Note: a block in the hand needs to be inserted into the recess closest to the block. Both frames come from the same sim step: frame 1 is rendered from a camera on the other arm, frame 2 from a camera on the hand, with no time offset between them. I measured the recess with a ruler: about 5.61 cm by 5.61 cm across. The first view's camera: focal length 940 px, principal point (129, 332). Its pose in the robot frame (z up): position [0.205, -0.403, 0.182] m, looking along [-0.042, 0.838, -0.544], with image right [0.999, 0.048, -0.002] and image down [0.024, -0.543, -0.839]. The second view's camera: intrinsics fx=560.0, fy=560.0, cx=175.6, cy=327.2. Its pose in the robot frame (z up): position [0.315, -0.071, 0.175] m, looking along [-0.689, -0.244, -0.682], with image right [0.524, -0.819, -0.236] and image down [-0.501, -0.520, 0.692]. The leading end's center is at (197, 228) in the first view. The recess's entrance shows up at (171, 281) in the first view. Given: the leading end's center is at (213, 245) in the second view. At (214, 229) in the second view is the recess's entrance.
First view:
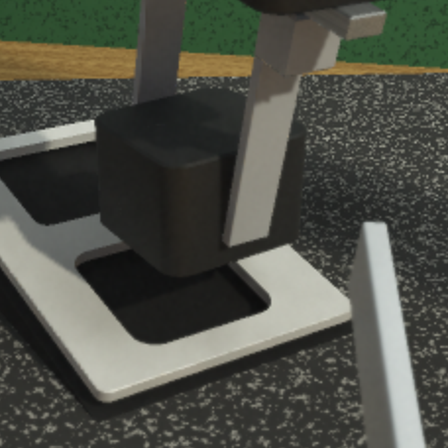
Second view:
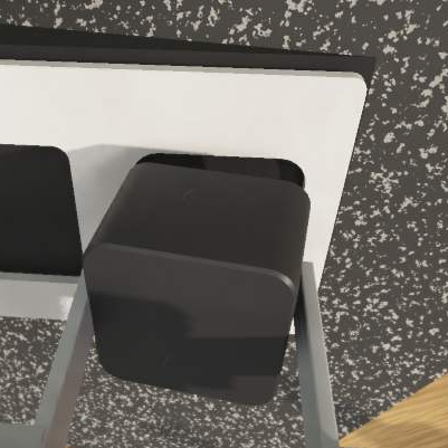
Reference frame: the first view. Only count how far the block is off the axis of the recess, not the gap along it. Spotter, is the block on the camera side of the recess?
No
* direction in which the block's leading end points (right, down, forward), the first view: [0.04, 0.83, 0.55]
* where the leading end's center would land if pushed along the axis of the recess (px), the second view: (215, 209)
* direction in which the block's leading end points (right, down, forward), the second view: [0.24, -0.72, 0.65]
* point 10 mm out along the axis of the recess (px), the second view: (213, 247)
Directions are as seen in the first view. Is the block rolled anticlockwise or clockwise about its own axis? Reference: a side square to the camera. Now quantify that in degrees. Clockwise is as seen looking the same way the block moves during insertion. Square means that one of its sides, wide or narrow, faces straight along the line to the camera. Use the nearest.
anticlockwise, 32.9°
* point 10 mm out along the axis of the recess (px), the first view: (174, 258)
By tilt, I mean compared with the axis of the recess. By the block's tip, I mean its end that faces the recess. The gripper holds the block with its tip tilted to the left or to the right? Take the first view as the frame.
The tip is tilted to the right.
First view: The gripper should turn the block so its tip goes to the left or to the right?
So the tip goes to the left.
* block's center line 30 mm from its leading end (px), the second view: (191, 312)
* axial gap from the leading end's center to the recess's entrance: 20.1 mm
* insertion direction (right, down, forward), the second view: [0.08, -0.71, 0.70]
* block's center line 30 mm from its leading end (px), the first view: (197, 147)
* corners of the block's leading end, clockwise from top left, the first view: (96, 219), (218, 184), (305, 238), (173, 282)
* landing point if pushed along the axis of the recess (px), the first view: (190, 274)
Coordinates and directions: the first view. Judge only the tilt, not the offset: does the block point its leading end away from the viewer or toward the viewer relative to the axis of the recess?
toward
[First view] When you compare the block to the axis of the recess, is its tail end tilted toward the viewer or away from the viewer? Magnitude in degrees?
away, 6.3°
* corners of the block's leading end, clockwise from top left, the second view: (128, 160), (312, 185), (284, 317), (137, 291)
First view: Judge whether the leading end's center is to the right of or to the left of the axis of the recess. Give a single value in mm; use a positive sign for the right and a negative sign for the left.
6.5
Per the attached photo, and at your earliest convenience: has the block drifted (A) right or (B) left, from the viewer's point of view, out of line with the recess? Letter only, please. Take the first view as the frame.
A
